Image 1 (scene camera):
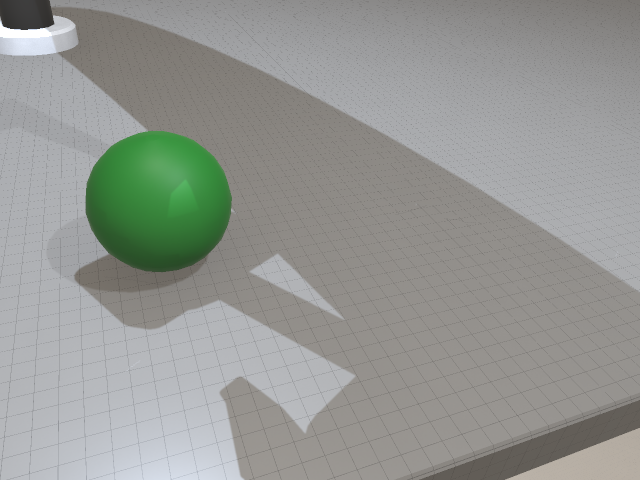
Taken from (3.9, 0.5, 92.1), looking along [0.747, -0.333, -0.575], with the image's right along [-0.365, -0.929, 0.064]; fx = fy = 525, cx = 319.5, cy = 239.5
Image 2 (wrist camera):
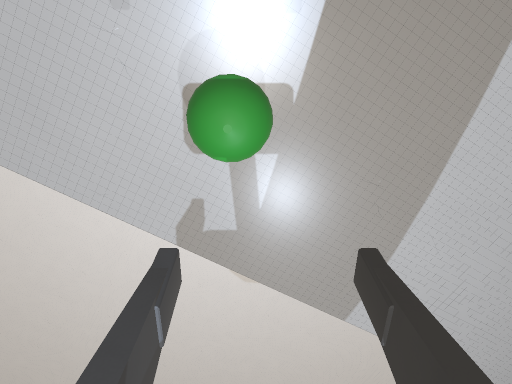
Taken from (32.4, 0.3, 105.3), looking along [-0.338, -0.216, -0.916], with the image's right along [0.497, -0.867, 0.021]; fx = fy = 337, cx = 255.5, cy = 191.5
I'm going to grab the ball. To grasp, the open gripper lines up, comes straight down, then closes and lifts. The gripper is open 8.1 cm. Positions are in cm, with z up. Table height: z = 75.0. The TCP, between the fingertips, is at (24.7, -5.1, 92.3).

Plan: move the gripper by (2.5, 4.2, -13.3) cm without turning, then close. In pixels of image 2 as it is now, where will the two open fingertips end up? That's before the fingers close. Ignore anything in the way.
(176, 116) and (281, 117)

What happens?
It's held firmly, and lifts cleanly.
